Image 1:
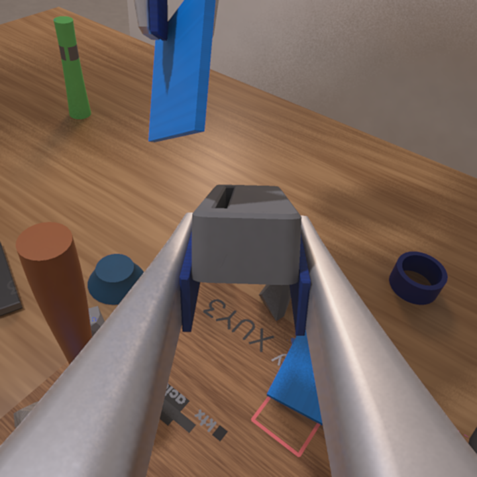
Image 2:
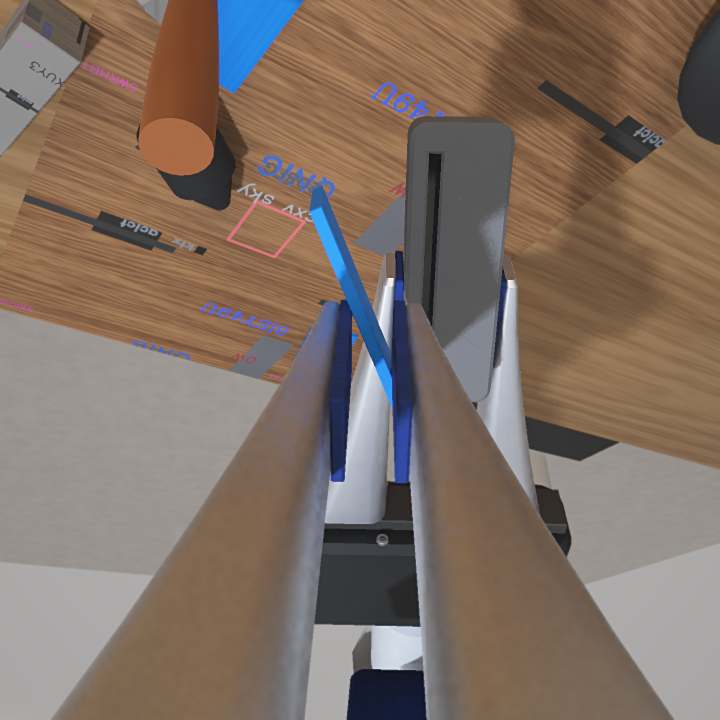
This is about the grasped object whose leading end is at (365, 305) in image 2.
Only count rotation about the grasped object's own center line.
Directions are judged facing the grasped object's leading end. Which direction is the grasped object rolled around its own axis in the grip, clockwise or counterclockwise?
Clockwise
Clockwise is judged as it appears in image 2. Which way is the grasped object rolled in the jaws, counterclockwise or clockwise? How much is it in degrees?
22 degrees counterclockwise
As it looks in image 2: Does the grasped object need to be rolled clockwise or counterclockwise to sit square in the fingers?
Clockwise
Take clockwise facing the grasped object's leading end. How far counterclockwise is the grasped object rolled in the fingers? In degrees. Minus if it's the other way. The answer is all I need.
-22
